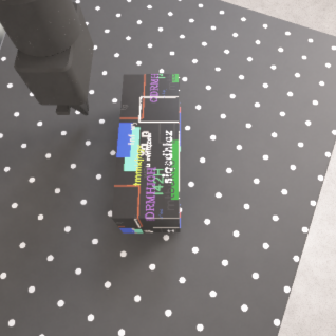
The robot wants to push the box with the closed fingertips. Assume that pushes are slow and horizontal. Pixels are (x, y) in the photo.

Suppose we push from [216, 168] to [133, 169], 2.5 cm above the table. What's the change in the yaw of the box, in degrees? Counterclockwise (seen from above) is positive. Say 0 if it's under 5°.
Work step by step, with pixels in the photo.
In the photo, it goes mostly left.
The center of mass is at [151, 152].
The push's line passes below the center of mass.
Pushing left, below the center of mass, turns it clockwise.
Answer: -18
